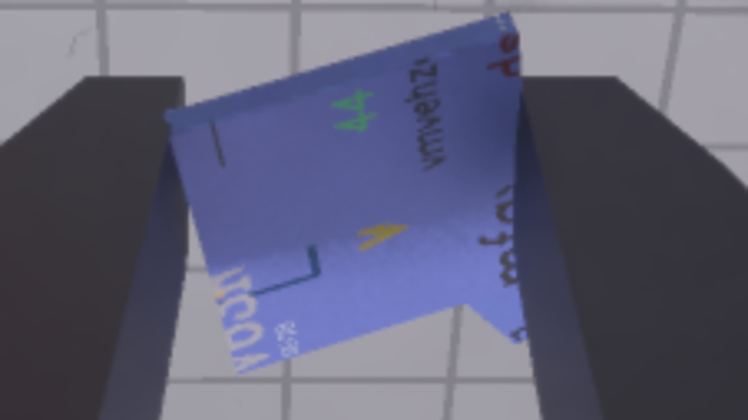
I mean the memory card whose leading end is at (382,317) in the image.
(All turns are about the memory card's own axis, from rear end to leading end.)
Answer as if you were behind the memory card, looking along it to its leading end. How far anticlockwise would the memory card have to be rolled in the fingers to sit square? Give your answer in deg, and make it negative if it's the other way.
-16
